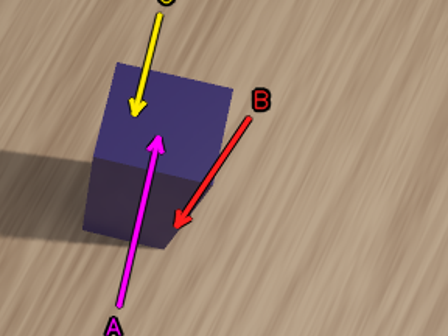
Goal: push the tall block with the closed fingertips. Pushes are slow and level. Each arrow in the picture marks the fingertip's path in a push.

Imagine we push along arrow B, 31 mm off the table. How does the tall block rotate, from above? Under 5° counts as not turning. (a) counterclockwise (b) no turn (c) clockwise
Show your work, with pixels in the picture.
The push goes from [248, 118] to [177, 225].
In the picture, it goes mostly down.
The center of mass is at [144, 171]. Projected to the push's height, it's at [142, 176].
The push's line passes right of the center of mass.
Pushing down, right of the center of mass, turns it clockwise.
Answer: c
